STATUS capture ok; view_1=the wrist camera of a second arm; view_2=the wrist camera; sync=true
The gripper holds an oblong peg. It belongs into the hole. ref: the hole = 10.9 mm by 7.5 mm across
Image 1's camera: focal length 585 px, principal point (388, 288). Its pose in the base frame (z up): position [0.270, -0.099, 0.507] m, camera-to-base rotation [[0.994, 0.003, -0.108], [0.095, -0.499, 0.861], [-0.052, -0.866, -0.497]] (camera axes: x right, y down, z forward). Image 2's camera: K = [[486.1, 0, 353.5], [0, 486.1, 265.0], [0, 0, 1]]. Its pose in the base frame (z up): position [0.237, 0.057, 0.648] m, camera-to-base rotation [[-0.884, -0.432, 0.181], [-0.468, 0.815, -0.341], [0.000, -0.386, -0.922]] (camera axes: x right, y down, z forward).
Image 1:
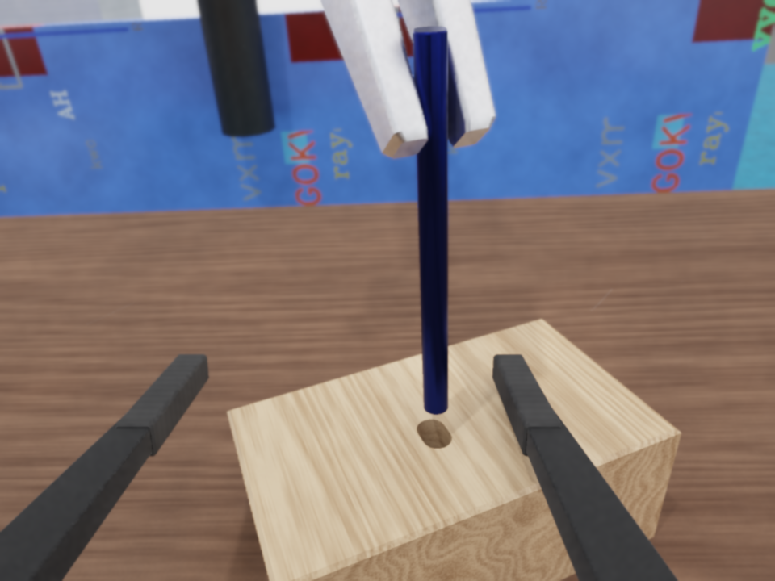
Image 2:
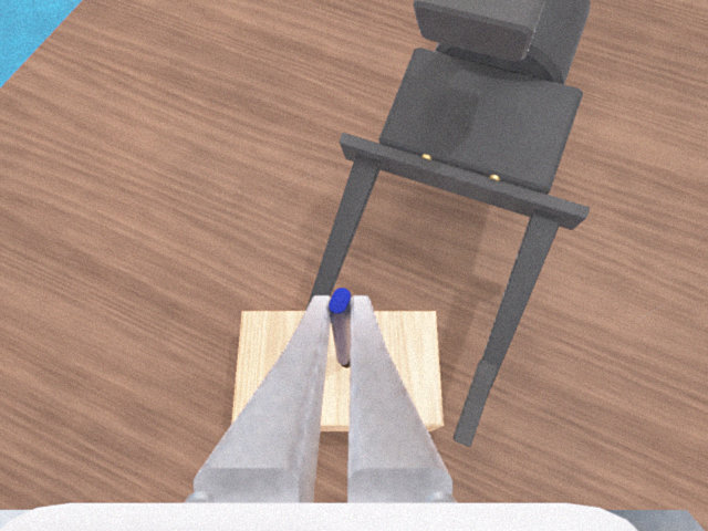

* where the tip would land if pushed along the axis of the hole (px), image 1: (436, 429)
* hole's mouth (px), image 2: (346, 357)
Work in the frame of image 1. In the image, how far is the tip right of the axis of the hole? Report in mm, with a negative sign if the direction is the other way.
1
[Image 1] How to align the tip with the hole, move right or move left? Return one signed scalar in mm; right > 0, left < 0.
-1
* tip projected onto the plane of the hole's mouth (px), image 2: (344, 359)
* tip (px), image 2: (344, 355)
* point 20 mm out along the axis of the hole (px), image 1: (432, 371)
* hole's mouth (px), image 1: (434, 433)
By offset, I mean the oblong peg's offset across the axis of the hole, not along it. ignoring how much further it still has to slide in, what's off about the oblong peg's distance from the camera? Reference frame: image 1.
it's too far
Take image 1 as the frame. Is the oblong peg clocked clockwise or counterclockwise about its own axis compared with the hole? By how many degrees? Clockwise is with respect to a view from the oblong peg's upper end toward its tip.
clockwise, 25°
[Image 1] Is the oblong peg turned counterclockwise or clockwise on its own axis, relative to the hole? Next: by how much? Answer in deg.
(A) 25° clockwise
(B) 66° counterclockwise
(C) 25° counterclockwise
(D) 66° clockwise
A
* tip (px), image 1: (435, 402)
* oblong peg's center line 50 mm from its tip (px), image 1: (432, 216)
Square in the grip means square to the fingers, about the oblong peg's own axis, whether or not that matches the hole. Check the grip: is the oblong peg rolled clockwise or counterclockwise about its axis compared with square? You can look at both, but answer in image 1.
clockwise
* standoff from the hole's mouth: 9 mm
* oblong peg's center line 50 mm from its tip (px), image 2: (342, 328)
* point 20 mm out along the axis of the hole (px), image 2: (346, 348)
